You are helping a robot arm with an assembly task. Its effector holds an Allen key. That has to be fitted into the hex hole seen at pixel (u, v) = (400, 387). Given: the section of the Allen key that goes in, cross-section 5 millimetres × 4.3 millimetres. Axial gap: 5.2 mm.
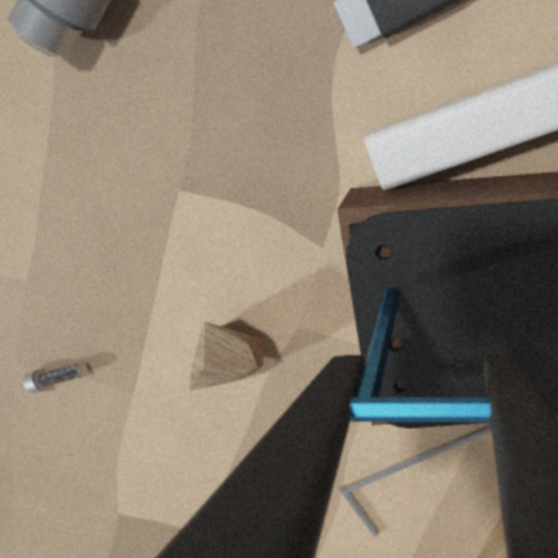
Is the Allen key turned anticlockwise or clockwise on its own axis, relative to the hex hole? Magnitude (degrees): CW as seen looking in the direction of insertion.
clockwise, 5°
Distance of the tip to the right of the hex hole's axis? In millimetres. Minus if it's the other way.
-6.5
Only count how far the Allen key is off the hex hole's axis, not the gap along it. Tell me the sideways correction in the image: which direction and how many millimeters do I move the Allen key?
Right, 6.5 mm
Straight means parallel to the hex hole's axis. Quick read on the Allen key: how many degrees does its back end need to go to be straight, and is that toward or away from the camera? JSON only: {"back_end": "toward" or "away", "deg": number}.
{"back_end": "away", "deg": 2}
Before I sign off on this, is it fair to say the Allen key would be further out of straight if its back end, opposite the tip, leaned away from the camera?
No
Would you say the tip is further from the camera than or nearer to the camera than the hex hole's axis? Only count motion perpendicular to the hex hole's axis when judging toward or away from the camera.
nearer
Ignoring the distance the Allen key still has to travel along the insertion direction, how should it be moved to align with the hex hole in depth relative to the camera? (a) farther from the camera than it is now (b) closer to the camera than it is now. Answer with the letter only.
a
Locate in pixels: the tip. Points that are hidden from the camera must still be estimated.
(392, 293)
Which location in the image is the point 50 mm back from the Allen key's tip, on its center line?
(375, 362)
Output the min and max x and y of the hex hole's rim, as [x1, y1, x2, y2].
[393, 381, 407, 392]
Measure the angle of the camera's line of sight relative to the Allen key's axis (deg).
19°
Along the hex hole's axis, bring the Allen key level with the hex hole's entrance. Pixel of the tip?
(393, 288)
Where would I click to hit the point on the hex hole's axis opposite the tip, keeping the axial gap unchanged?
(399, 394)
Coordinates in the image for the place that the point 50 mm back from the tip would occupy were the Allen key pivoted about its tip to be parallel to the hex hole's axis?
(379, 367)
